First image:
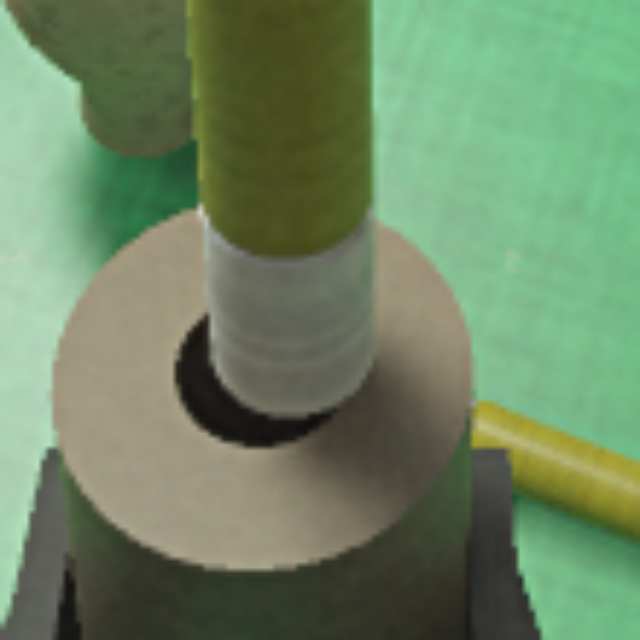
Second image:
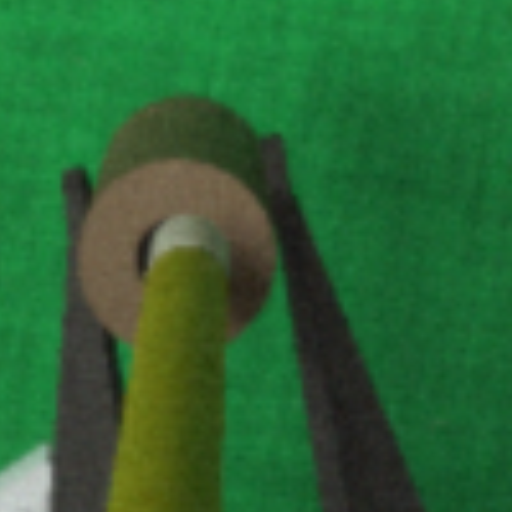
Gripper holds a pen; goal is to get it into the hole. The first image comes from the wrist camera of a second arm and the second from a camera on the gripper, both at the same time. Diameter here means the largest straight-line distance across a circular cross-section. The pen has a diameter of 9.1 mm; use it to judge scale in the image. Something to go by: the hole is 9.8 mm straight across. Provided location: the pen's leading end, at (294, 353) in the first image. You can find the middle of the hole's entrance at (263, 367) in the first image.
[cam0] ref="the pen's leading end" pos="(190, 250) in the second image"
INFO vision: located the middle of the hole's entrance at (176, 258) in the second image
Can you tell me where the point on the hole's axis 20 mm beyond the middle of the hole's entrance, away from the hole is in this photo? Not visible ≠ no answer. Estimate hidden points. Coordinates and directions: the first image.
(249, 115)
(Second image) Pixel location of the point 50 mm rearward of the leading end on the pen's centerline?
(175, 407)
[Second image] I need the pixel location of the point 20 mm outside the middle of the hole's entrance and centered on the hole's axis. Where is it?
(170, 312)
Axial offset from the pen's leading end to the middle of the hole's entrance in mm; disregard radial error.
0 mm
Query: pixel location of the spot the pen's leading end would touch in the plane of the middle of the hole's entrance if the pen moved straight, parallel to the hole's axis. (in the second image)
(190, 250)
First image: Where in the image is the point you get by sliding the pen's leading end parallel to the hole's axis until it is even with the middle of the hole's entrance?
(294, 355)
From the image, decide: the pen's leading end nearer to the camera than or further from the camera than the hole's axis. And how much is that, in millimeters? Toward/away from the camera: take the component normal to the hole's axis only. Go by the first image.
further, 1 mm
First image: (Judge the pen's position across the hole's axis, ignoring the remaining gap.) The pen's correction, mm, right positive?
-2 mm
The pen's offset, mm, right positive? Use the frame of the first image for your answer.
2 mm
